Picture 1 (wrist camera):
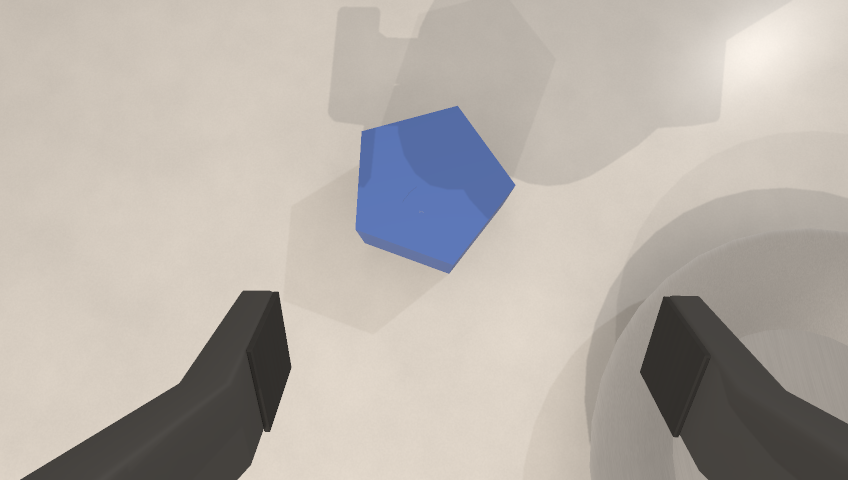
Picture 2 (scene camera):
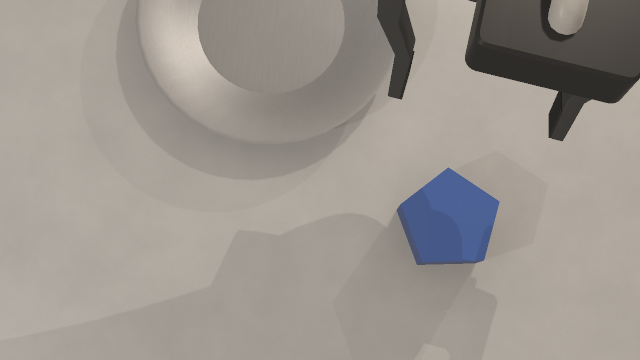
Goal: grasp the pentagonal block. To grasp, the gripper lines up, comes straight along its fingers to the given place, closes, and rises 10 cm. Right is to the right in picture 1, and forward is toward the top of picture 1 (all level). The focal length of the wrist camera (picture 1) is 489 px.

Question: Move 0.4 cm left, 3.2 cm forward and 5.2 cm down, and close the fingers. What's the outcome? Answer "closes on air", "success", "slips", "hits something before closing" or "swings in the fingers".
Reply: closes on air

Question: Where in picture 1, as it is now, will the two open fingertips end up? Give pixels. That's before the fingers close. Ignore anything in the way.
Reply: (320, 233) and (560, 236)

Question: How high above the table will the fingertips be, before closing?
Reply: 4.1 cm

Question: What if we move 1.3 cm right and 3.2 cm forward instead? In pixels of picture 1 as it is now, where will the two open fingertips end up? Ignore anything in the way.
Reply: (346, 194) and (694, 198)
